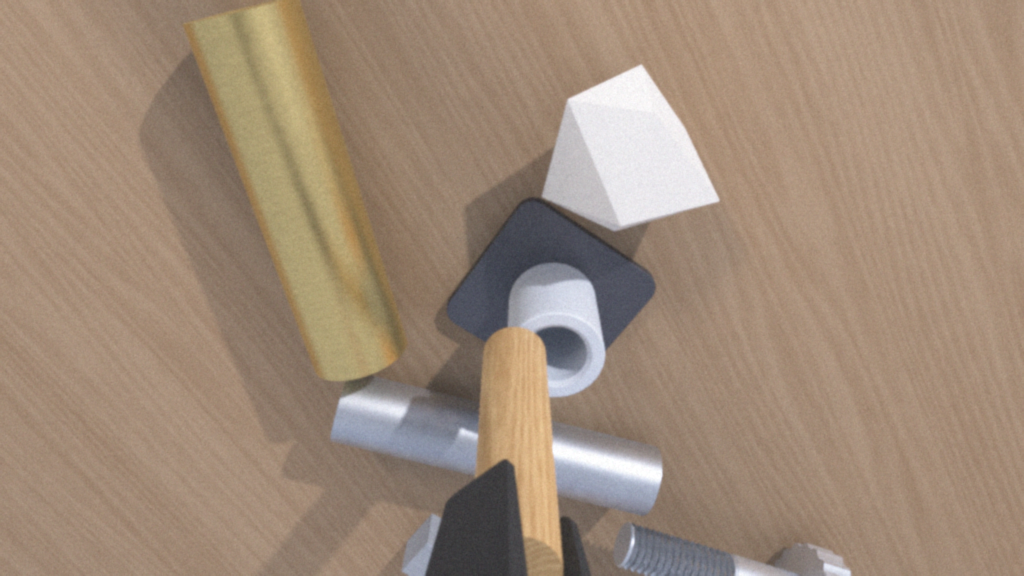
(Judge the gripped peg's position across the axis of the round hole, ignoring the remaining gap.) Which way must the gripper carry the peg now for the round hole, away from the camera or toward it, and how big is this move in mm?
Away from the camera, 1.7 mm.
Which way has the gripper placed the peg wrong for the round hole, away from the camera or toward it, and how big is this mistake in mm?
Toward the camera, 1.7 mm.
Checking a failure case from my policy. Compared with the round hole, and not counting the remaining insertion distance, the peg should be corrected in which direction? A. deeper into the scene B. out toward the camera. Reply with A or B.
A
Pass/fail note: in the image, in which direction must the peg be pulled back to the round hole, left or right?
Right
